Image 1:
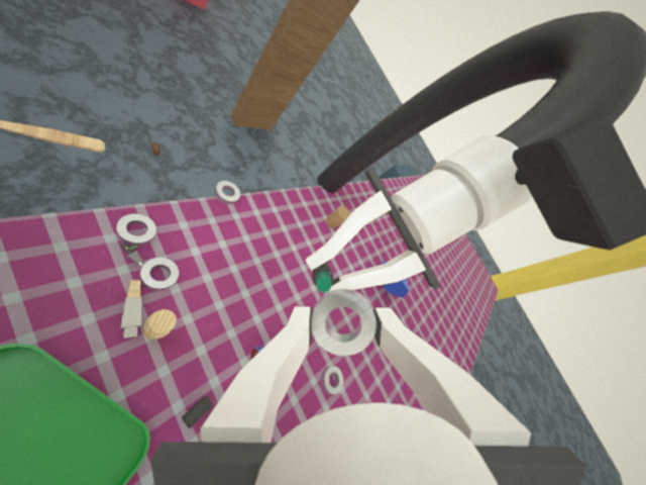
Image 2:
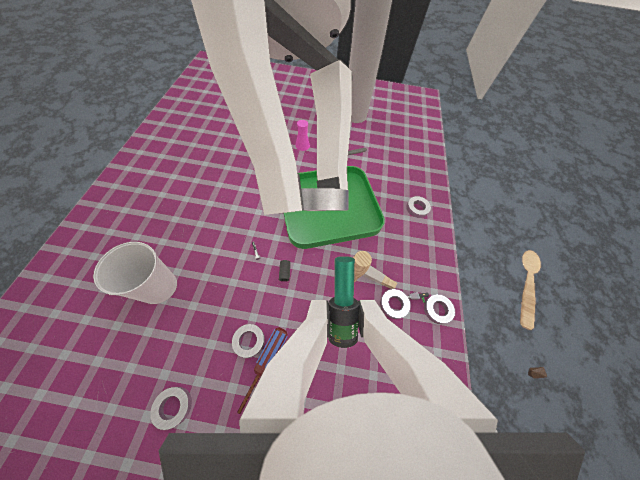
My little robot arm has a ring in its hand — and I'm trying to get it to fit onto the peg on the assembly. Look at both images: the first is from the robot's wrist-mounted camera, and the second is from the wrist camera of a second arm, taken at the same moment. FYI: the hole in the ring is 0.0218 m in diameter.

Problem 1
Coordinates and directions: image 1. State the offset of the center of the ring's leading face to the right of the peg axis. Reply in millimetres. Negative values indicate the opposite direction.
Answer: 7.6
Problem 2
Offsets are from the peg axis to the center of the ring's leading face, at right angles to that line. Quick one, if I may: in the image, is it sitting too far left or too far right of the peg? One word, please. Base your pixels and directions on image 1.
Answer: right
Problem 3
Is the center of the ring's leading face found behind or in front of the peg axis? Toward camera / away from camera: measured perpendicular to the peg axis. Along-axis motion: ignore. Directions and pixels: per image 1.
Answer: Behind
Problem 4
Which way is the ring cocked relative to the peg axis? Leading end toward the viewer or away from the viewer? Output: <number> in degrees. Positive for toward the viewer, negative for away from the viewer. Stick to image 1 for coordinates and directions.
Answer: 1
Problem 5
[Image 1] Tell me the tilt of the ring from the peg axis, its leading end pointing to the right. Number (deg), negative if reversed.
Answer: 5
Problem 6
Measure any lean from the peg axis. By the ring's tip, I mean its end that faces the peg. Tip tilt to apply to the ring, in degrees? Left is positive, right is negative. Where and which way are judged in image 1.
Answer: +5°
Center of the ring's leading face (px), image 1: (343, 317)
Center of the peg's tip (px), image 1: (324, 285)
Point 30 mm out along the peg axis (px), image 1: (325, 295)
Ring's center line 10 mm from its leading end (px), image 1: (343, 324)
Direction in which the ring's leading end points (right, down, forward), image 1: [0.06, -0.10, 0.99]
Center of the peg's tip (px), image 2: (344, 259)
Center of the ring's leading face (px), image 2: (313, 210)
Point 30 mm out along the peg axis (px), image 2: (345, 207)
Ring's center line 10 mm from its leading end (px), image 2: (313, 191)
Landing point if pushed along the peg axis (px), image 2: (313, 260)
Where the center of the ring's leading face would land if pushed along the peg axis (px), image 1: (338, 304)
